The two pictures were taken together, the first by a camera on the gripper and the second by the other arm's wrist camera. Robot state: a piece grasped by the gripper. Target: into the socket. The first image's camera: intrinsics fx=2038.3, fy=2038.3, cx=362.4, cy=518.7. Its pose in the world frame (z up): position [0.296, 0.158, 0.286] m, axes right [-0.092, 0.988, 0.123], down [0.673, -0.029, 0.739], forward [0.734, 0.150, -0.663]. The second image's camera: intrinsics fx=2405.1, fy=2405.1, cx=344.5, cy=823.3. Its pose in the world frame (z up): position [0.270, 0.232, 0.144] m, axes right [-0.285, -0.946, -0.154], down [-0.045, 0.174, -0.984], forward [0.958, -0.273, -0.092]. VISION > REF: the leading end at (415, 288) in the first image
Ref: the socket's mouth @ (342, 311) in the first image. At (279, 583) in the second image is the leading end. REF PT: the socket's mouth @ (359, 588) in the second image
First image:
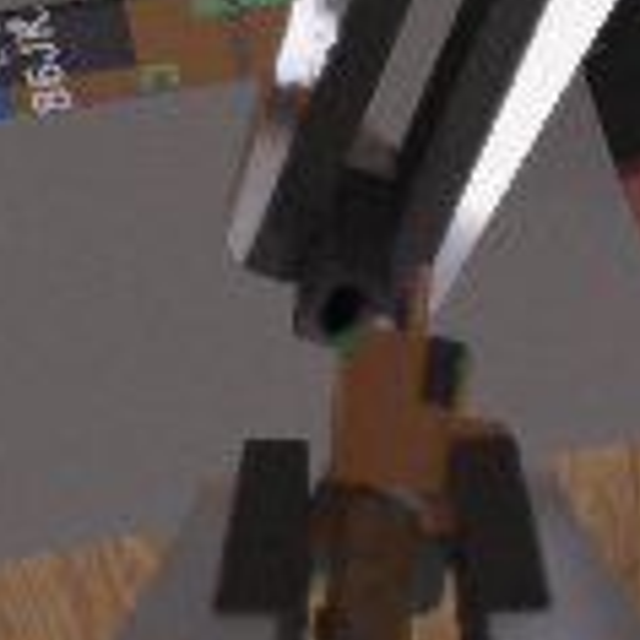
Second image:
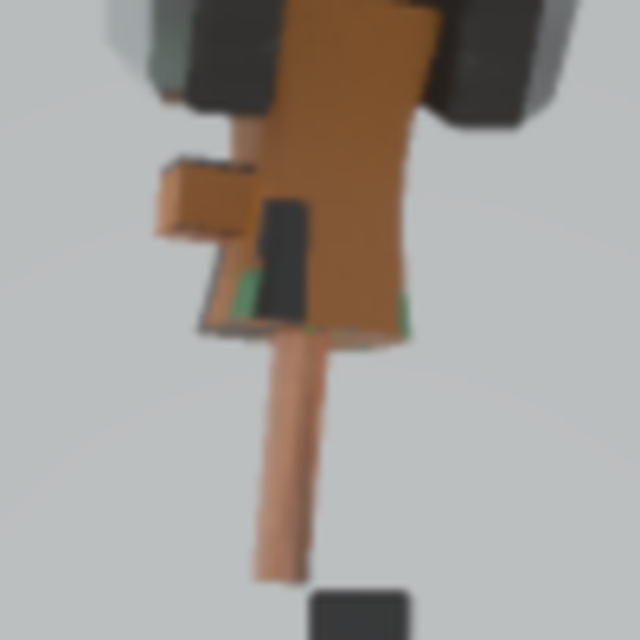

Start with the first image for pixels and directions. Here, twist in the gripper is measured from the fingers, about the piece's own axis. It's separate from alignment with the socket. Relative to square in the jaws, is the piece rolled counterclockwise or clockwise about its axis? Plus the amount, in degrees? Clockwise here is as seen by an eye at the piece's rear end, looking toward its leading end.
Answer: clockwise, 7°

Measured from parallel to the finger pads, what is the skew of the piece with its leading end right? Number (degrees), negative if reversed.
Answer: 6

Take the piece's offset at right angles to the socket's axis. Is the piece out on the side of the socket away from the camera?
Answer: No

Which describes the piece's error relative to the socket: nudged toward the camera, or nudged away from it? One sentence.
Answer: It's nudged toward the camera.

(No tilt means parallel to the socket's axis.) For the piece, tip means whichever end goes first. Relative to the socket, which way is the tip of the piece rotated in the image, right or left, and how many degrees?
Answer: Right, 5 degrees

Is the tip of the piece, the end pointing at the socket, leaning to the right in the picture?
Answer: Yes

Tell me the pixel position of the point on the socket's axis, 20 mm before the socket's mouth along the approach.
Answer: (336, 456)

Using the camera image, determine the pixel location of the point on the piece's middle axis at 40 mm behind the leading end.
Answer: (371, 591)

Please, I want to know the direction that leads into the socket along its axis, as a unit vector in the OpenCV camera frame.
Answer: [0.02, -0.70, 0.71]

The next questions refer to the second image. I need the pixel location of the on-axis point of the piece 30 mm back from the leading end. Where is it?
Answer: (321, 104)

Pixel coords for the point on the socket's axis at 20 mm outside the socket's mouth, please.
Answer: (360, 280)

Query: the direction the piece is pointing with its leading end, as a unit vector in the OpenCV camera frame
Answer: [-0.09, 0.99, 0.09]

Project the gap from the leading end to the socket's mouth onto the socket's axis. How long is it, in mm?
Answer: 0.3 mm

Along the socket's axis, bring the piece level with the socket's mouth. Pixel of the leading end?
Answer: (279, 588)

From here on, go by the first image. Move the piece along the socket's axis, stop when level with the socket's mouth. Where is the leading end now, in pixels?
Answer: (415, 286)

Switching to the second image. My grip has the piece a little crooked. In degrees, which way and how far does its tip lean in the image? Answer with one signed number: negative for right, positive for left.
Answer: 5°
